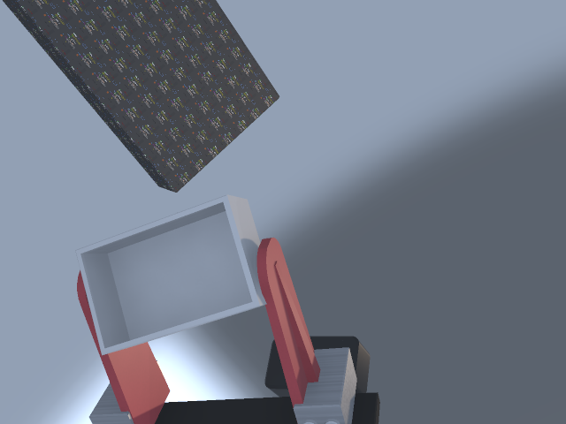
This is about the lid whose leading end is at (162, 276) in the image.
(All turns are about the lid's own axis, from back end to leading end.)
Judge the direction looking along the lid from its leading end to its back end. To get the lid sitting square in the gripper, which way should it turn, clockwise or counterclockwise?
clockwise
